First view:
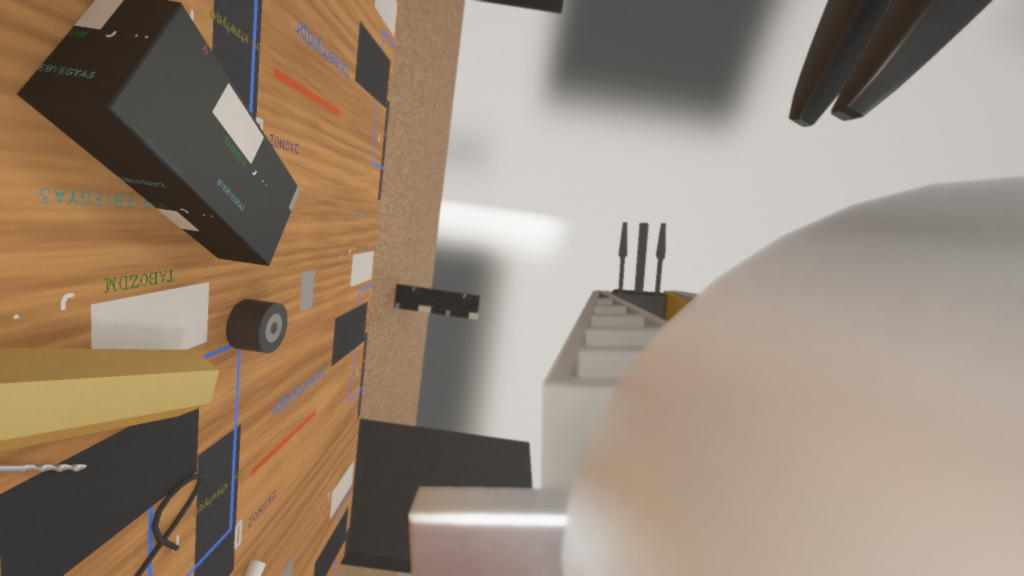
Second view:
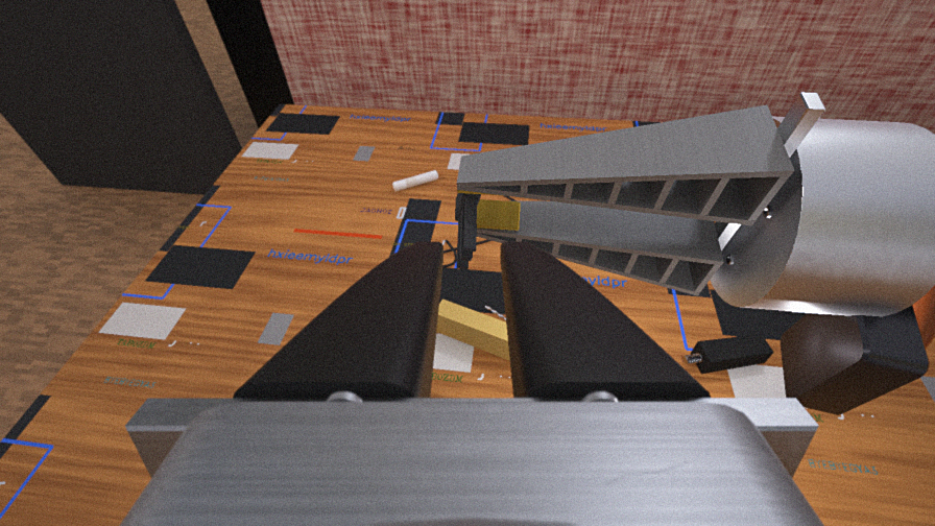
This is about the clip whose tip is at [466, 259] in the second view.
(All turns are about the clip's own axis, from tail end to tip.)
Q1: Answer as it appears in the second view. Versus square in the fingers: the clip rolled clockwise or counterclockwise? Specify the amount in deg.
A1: 15 degrees clockwise
